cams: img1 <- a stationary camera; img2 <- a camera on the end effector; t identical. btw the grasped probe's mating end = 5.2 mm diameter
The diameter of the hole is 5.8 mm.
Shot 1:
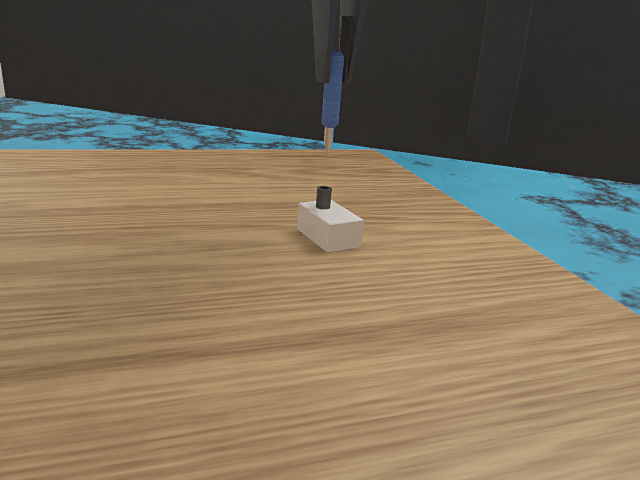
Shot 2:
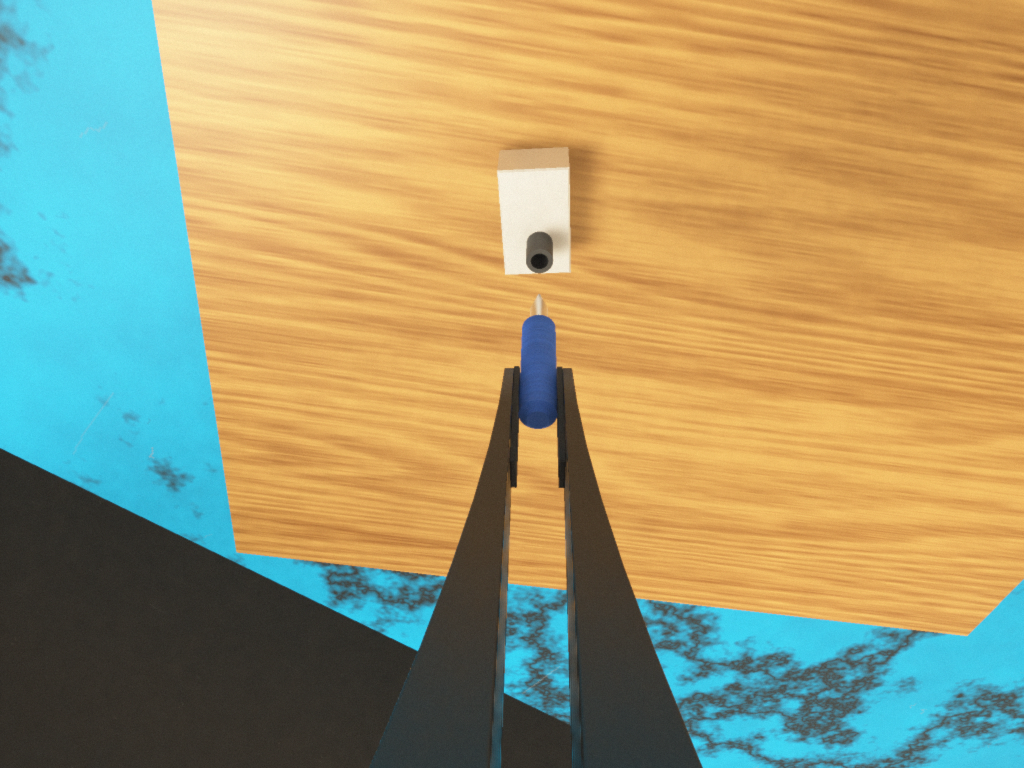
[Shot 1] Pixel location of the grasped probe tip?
[327, 154]

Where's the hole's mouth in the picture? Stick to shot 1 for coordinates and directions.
[324, 187]

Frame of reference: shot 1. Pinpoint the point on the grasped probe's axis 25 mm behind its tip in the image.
[330, 110]

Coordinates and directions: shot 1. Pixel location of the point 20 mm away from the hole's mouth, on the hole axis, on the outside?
[327, 155]

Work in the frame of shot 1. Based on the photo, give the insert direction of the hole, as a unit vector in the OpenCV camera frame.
[-0.07, 0.92, 0.39]

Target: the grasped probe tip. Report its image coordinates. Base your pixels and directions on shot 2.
[539, 295]

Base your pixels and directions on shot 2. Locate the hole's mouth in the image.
[539, 261]

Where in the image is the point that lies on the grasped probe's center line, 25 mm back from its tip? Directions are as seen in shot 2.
[538, 343]

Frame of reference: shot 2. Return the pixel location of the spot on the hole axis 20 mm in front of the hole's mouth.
[539, 294]

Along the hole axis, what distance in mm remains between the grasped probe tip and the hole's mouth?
20.4 mm

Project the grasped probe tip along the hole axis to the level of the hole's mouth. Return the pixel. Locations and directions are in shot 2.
[539, 261]

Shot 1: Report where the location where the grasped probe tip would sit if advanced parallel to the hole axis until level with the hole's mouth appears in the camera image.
[324, 187]
